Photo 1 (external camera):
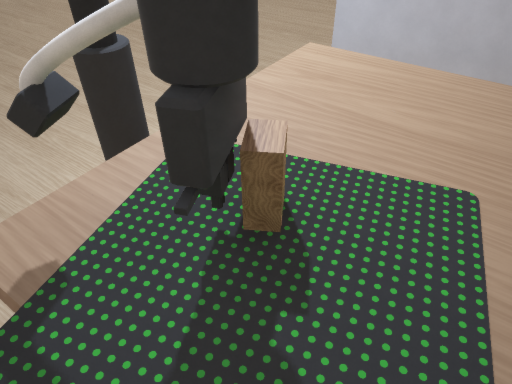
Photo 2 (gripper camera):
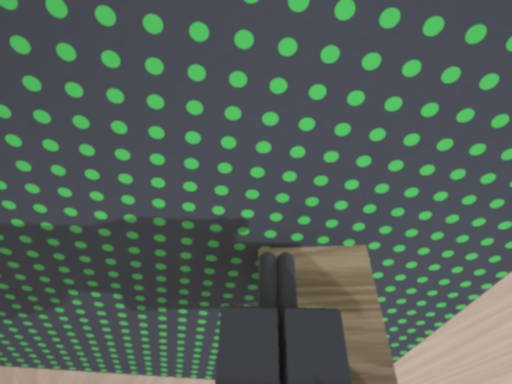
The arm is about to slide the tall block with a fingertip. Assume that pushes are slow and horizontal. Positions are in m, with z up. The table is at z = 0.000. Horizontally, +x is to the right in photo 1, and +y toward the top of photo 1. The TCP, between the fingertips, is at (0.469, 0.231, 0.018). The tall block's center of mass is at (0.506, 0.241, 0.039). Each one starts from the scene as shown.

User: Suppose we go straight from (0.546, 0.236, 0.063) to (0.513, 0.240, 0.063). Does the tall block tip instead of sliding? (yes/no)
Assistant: yes

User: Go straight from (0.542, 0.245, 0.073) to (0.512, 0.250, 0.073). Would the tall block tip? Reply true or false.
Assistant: true
